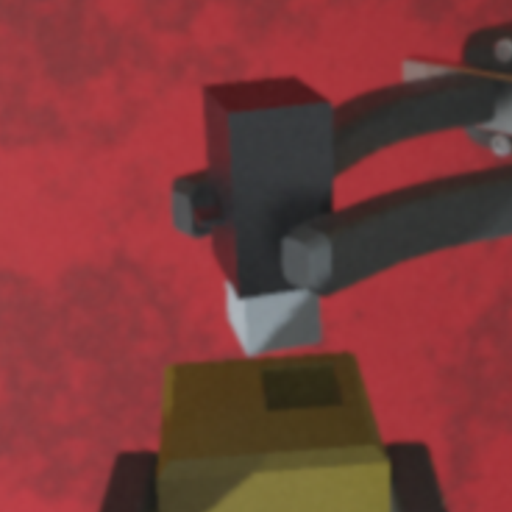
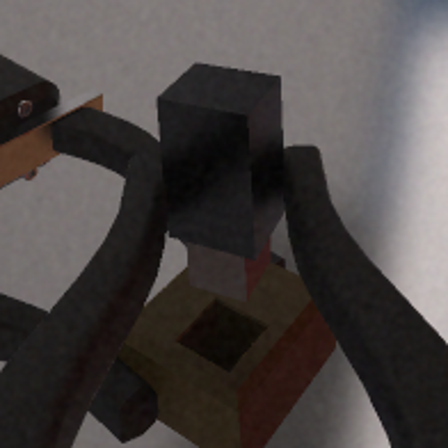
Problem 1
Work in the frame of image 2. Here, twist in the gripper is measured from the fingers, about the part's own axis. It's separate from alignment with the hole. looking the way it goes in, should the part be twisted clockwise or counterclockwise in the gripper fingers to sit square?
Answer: counterclockwise
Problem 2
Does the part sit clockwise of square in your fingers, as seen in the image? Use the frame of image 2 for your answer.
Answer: Yes
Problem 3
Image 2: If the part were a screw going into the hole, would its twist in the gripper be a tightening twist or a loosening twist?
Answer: It would be a tightening twist of 25.6 degrees.
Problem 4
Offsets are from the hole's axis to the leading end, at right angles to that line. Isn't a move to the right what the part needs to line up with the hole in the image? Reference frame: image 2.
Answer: No
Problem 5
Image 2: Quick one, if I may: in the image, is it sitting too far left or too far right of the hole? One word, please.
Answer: right
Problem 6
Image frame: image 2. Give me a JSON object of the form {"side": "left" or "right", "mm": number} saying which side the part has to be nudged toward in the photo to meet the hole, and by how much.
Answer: {"side": "left", "mm": 2.5}
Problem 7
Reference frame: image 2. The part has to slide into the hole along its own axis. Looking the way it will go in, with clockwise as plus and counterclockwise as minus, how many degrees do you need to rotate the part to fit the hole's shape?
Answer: +11.6°
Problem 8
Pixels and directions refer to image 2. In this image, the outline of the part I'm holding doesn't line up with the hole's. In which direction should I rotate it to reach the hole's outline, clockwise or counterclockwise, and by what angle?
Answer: Clockwise, 11.6°.
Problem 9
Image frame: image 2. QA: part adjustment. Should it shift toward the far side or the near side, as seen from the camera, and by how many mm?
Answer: Near side, 3.4 mm
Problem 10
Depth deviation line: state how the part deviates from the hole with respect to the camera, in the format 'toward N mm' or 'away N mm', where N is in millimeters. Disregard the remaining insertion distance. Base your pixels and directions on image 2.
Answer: away 3.4 mm
